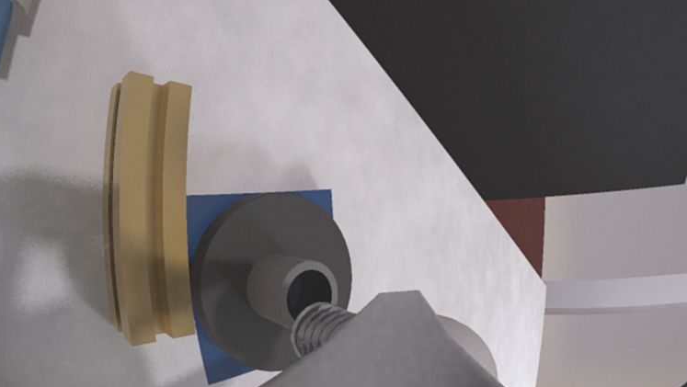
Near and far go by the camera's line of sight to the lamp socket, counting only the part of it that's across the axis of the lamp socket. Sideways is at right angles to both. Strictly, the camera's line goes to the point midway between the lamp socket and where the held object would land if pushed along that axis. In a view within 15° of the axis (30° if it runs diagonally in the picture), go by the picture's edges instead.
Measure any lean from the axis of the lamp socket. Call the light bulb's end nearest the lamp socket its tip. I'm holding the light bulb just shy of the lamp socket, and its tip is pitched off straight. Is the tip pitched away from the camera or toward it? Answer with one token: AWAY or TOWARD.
AWAY
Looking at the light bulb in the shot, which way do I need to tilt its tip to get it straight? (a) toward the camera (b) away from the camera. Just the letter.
a
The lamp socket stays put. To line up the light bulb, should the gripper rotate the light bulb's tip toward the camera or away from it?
Rotate the tip 4° toward the camera.
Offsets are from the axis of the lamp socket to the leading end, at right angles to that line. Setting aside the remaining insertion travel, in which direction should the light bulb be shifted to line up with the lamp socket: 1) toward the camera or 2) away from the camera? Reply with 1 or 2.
2
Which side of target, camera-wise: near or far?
Near.
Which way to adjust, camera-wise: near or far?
Far.
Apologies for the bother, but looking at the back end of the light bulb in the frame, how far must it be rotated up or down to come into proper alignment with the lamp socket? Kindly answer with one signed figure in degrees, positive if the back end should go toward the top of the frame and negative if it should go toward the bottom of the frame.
+5°
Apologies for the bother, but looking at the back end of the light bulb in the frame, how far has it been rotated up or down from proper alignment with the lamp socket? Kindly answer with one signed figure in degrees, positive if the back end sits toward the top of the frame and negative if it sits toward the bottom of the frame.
-5°
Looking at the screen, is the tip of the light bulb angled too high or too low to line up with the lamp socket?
Too high
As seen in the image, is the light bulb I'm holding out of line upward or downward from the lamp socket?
downward
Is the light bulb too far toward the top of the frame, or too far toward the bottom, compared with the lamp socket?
Too far toward the bottom
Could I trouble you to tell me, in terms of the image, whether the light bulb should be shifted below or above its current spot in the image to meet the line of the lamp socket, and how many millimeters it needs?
Above, 13 mm
